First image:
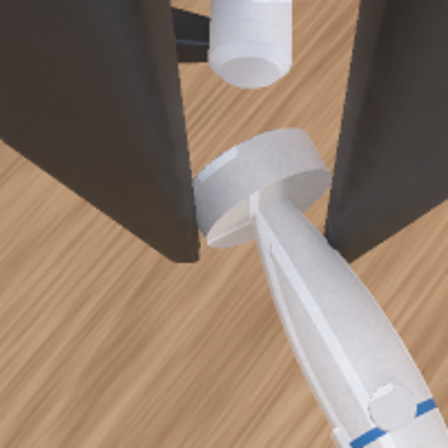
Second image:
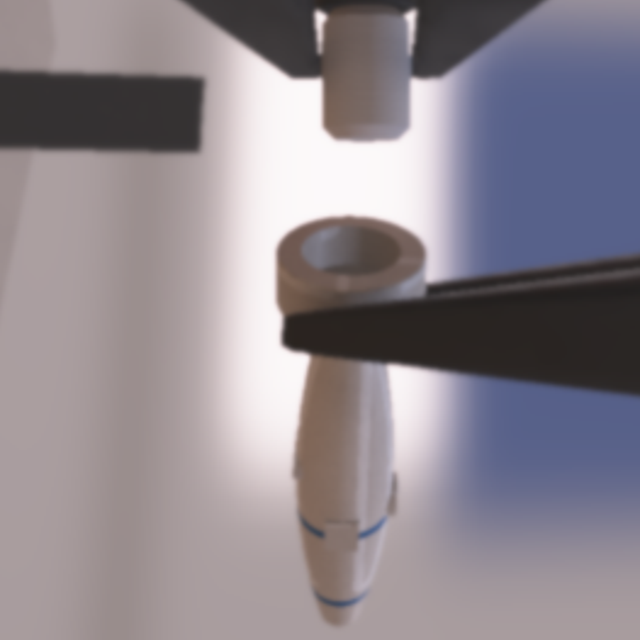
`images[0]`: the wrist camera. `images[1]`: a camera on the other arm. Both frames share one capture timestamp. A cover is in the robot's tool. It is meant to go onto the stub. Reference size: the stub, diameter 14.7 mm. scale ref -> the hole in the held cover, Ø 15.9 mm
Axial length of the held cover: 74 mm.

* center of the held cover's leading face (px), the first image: (246, 168)
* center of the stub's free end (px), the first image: (249, 73)
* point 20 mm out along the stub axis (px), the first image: (247, 176)
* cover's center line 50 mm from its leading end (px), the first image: (390, 426)
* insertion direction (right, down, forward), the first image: [0.00, -0.94, 0.35]
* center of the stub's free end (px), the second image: (366, 140)
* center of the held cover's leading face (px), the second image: (351, 249)
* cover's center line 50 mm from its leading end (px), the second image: (343, 502)
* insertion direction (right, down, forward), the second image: [-0.01, -0.99, 0.16]
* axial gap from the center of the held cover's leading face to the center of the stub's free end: 17 mm
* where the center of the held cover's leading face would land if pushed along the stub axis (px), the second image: (351, 140)
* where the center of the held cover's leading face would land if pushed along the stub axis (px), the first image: (248, 80)
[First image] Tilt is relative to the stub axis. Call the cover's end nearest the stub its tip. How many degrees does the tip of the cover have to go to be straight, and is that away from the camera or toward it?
2°, away from the camera
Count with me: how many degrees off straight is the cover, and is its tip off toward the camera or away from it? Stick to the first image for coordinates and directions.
2 degrees, toward the camera.
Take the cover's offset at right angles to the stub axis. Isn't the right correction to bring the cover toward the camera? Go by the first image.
Yes
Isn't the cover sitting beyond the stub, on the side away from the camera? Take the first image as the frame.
Yes
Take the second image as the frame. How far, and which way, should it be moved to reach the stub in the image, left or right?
3 mm right
